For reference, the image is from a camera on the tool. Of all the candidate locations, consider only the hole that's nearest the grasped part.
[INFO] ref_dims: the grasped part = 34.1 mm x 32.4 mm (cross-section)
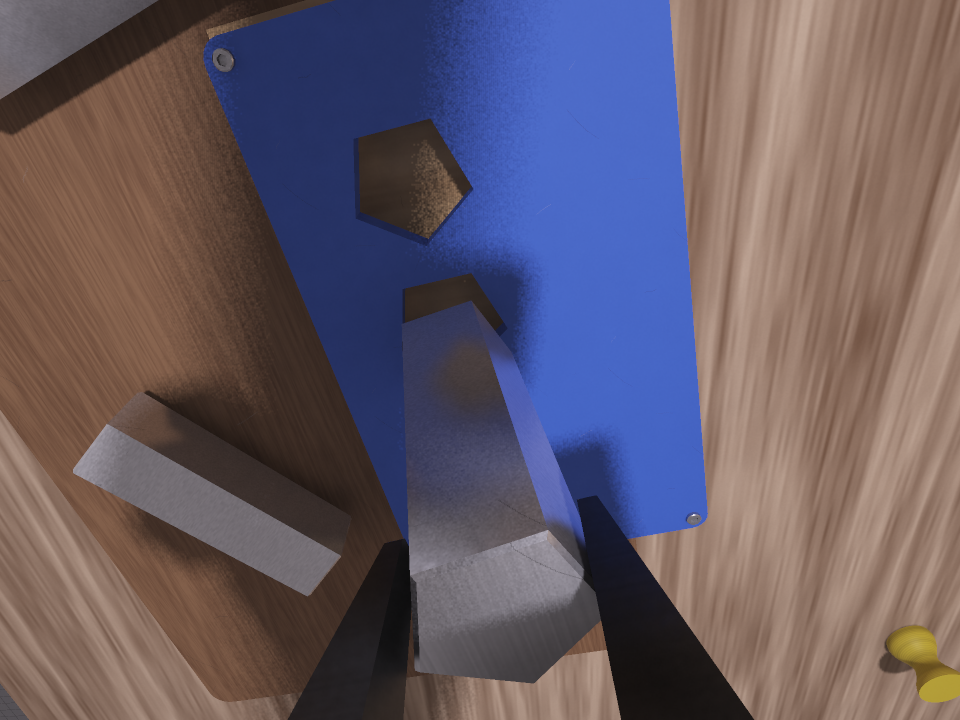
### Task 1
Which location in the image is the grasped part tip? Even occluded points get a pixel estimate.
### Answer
[452, 353]

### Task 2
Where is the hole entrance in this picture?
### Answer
[449, 324]

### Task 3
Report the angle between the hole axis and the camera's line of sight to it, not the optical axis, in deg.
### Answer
25 deg

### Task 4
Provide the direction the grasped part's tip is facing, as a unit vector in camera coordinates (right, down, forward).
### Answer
[-0.13, -0.45, 0.88]

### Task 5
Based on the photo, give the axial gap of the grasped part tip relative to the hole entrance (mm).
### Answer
11.3 mm

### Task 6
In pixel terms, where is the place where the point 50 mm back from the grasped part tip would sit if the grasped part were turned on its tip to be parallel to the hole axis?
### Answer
[442, 458]

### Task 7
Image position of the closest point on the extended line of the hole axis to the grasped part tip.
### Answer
[447, 340]

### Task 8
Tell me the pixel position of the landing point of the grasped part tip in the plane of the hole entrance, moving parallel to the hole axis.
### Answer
[453, 336]

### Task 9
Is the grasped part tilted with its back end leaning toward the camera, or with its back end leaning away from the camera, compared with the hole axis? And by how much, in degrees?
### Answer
Toward, 3 deg

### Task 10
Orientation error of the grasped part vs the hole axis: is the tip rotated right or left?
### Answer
Left

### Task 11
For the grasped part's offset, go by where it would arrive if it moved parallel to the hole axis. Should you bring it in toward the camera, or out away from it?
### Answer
In toward the camera

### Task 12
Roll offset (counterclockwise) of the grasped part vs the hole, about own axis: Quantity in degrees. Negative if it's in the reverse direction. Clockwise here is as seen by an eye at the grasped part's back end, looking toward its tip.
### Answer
3

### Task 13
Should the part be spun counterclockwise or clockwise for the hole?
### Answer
Clockwise
